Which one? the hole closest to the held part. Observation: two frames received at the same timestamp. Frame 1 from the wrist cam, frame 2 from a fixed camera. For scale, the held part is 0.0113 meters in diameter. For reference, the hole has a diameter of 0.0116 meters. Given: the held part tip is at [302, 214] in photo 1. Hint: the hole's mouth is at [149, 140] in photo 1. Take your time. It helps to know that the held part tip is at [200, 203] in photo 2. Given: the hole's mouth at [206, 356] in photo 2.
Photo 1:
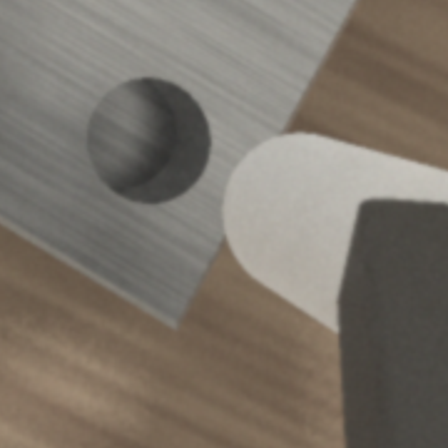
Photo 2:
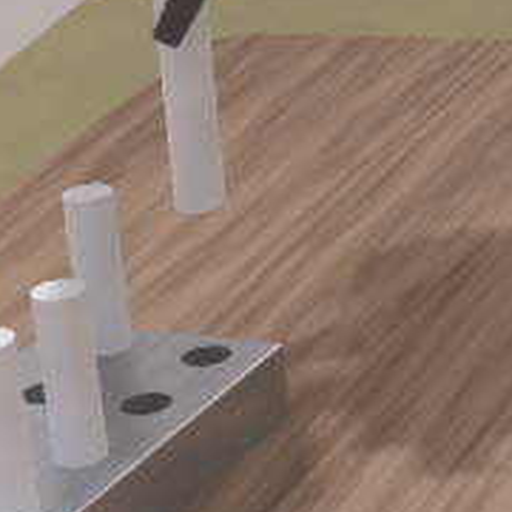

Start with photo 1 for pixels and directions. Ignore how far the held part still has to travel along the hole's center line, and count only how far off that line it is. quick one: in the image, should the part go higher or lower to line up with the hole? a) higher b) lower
a
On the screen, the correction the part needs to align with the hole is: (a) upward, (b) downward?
(a) upward
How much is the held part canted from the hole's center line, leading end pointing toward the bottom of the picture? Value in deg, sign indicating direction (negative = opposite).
-1
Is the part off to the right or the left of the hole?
It's off to the right.
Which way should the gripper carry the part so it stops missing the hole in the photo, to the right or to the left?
It should carry it to the left.
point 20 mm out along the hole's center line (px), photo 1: [200, 157]
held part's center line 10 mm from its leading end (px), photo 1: [346, 234]
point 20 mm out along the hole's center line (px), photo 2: [196, 275]
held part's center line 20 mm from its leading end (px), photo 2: [192, 121]
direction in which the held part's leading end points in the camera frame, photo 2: [0.04, 0.95, 0.31]
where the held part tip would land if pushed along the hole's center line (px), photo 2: [218, 348]
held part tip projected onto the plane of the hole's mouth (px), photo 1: [186, 170]
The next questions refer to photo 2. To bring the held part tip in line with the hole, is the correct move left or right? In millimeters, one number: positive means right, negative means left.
-2.9
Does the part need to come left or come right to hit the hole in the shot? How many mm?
Left, 2.9 mm
